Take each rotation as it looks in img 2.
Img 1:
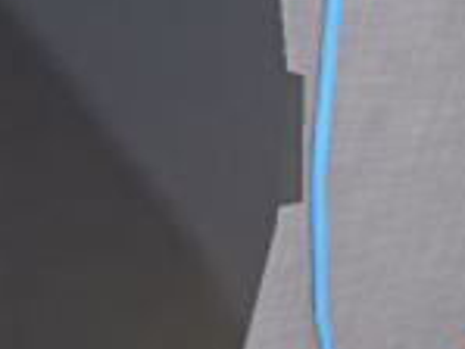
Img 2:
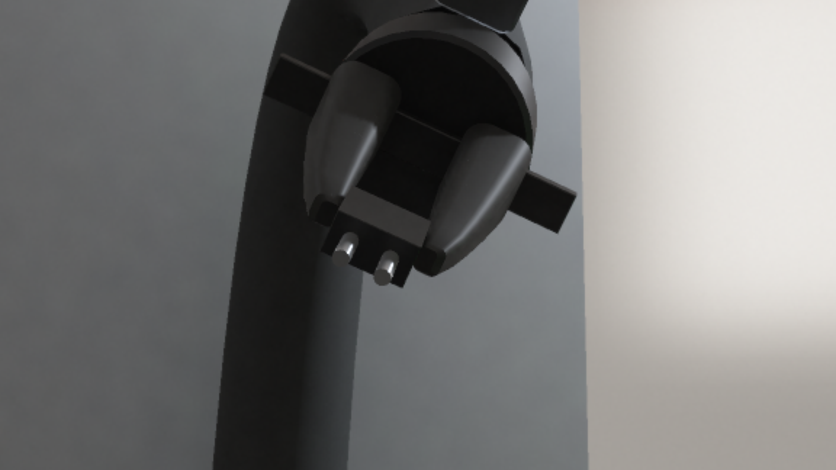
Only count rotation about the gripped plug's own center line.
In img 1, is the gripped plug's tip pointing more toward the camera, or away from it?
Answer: Away
